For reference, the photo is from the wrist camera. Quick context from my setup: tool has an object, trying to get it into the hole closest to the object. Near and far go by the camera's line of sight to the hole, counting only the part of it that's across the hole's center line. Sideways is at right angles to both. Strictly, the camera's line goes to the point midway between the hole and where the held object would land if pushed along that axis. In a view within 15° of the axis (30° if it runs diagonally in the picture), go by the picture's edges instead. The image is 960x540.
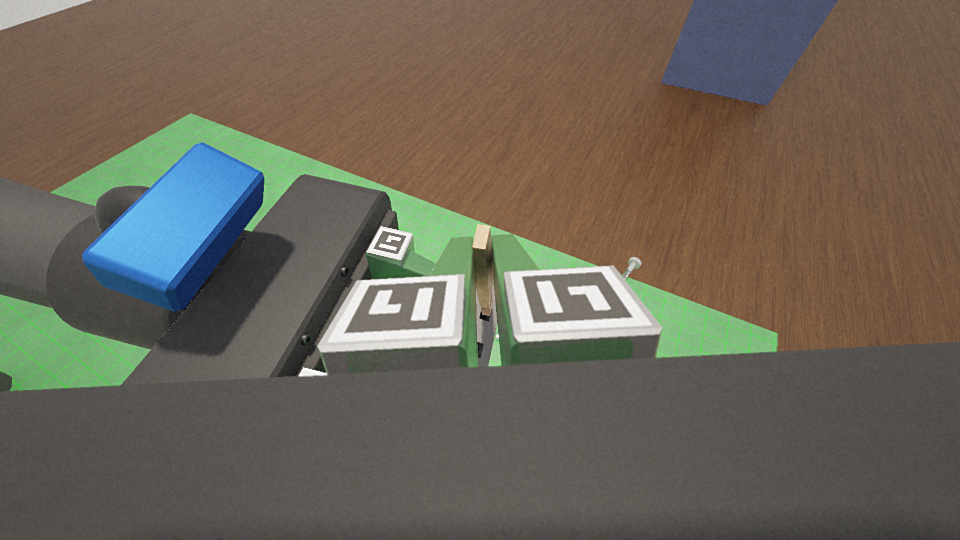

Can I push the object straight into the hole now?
Not yet. Tilt the object's back end 9° to the right and 19° further from the camera, pivoting on its tip. Turn it 3° clockwise, as seen from its back end. Move the object 1.5 mm nearer to the camera. Then slide it straight in.
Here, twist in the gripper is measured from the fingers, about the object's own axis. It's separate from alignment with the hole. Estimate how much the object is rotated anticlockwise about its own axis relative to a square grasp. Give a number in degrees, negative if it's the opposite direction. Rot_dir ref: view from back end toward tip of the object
-14
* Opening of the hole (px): (485, 313)
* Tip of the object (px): (487, 309)
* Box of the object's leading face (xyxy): [482, 302, 492, 316]
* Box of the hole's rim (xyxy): [479, 306, 491, 321]
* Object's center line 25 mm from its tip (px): (485, 289)
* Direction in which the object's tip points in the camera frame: [0.06, 0.38, 0.92]
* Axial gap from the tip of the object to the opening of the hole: 1.1 mm
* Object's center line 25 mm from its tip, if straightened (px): (505, 276)
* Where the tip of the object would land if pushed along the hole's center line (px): (486, 310)
